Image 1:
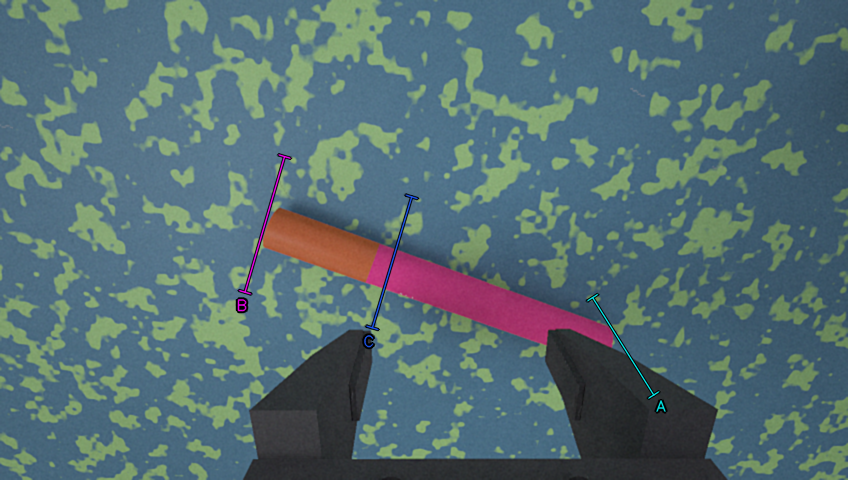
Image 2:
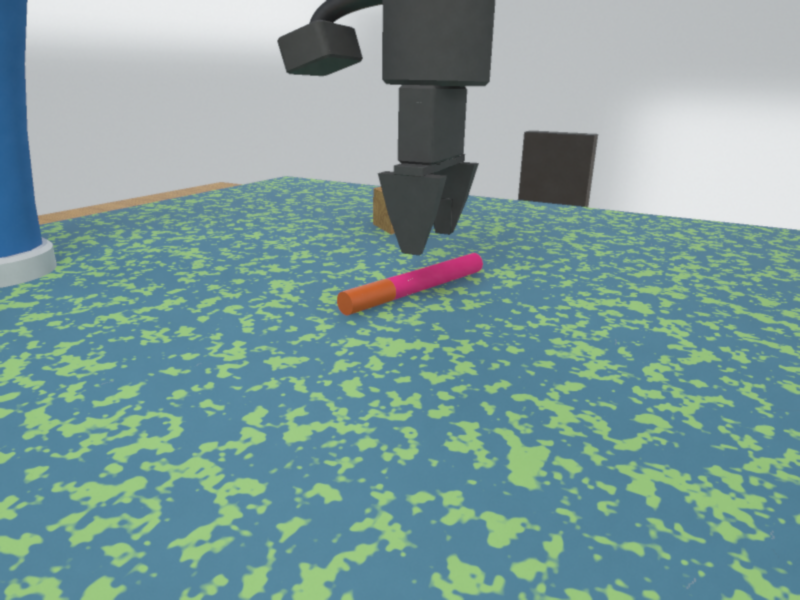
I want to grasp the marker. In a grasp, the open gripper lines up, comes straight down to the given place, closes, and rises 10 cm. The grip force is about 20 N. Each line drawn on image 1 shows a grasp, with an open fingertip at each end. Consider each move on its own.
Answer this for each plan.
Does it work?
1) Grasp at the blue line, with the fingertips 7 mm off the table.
Yes.
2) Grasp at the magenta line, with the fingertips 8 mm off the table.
Yes.
